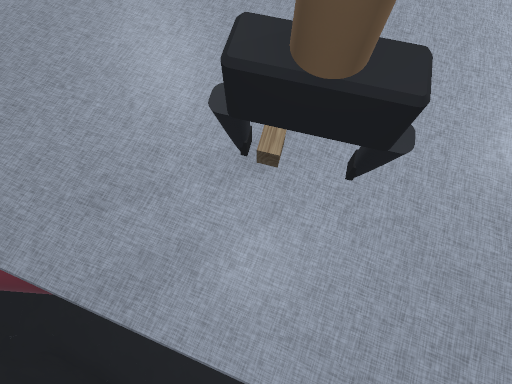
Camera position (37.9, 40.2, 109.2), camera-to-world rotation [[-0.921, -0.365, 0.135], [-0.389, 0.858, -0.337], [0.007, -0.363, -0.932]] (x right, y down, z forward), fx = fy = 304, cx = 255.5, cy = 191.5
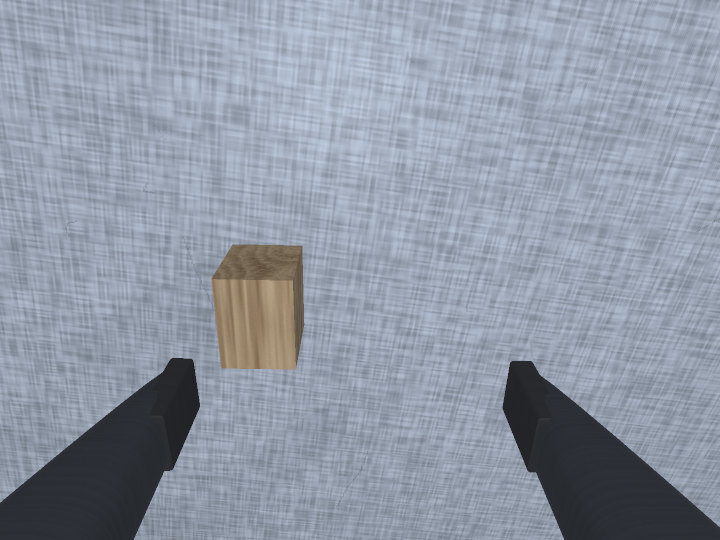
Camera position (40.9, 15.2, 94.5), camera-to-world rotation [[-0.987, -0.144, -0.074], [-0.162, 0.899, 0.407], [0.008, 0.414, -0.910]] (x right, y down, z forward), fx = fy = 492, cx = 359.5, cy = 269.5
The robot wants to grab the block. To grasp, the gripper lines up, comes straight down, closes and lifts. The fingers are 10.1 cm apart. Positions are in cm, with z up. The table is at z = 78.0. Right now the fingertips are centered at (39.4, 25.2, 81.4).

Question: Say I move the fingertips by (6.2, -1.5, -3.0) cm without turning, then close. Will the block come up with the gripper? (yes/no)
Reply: yes

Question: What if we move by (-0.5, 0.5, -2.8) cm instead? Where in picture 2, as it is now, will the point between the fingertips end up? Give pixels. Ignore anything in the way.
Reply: (364, 350)

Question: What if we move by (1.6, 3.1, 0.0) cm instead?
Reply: (293, 449)

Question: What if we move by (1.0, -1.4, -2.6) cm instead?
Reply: (331, 304)

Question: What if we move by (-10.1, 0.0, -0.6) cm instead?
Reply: (633, 410)

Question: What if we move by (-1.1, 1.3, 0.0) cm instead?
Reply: (378, 420)
